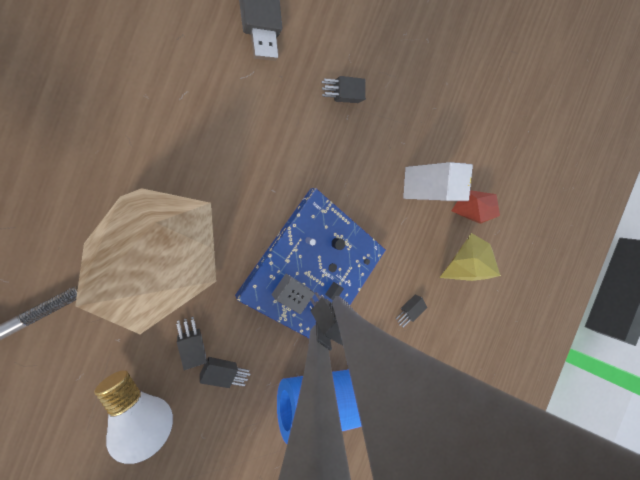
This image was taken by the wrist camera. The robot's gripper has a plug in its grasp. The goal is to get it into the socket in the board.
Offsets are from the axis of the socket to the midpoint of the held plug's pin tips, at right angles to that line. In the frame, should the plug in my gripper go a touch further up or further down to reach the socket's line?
down

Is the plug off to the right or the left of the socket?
It's off to the right.

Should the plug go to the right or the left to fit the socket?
It should go to the left.

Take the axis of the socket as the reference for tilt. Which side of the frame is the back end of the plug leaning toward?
Left

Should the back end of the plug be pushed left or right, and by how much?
Right, 6.3°

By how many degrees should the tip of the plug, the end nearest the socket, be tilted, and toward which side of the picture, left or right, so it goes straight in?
6.3° to the left

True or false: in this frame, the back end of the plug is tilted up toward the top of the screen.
False

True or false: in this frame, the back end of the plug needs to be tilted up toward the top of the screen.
True

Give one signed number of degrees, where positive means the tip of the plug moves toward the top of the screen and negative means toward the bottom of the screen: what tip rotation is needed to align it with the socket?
-7.1
